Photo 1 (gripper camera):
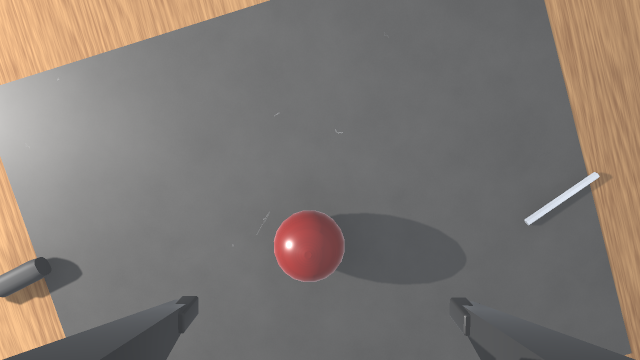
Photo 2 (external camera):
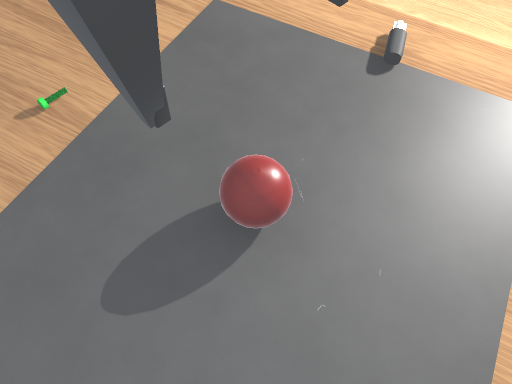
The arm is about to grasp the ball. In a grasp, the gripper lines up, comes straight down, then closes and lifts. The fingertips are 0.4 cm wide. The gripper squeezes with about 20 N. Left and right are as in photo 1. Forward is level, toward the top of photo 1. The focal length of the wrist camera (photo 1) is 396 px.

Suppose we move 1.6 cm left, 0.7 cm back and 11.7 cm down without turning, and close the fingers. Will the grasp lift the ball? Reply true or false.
true

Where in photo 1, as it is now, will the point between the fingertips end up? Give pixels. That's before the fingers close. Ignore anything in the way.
[300, 247]

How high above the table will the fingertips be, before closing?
2.8 cm
